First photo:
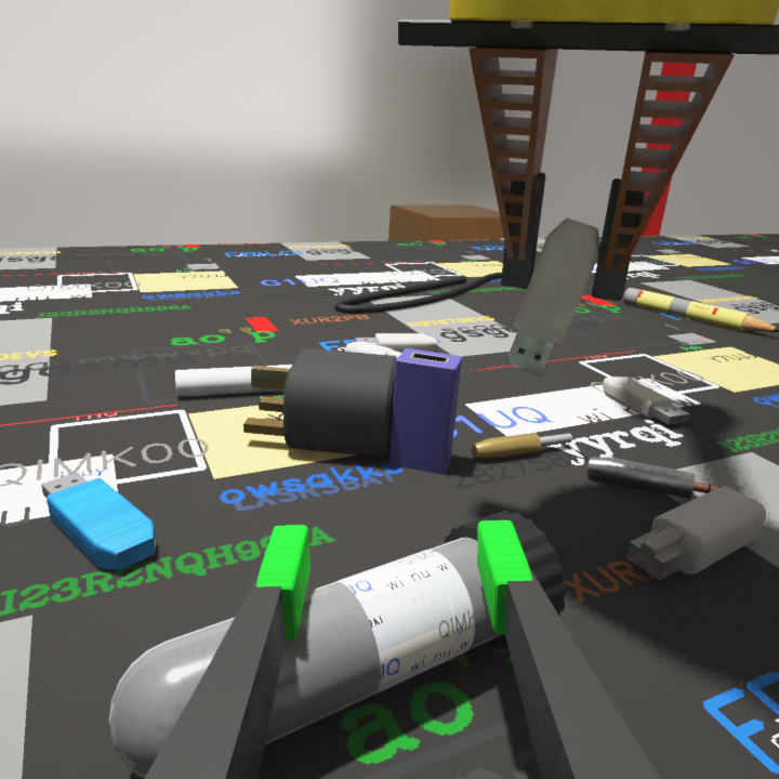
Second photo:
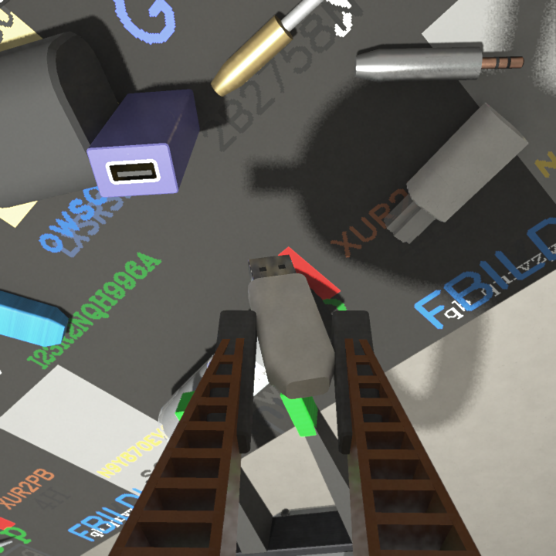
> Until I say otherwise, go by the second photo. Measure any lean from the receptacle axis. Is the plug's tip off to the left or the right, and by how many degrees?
The left, 12°

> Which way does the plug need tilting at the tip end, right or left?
Right

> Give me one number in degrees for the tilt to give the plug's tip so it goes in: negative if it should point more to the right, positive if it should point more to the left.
-12°

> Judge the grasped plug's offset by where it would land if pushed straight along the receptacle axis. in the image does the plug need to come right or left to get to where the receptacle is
left

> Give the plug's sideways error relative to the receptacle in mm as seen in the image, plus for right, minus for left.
+42.5 mm

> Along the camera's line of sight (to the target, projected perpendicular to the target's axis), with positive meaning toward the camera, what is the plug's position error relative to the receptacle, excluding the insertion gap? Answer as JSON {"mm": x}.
{"mm": -10.7}

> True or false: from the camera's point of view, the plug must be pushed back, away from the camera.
False

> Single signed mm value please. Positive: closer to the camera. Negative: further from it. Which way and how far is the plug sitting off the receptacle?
-10.7

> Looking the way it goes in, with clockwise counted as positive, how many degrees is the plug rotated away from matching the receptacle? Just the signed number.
+4
